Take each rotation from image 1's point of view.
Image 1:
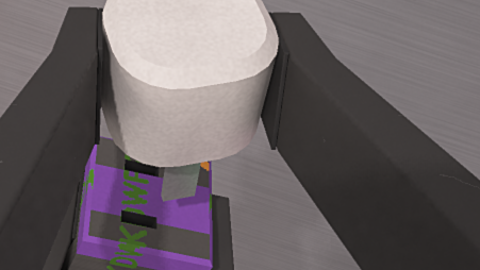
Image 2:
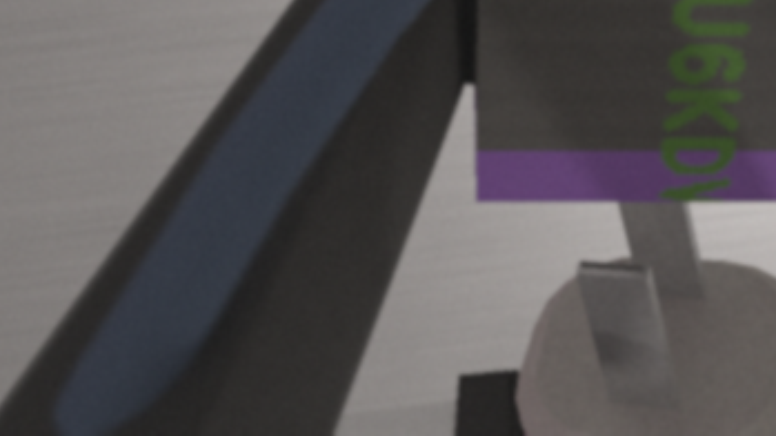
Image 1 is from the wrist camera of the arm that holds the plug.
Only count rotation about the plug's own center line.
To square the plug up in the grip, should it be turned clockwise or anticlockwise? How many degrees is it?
clockwise, 14°
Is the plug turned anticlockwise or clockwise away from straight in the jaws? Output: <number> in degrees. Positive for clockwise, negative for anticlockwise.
-14
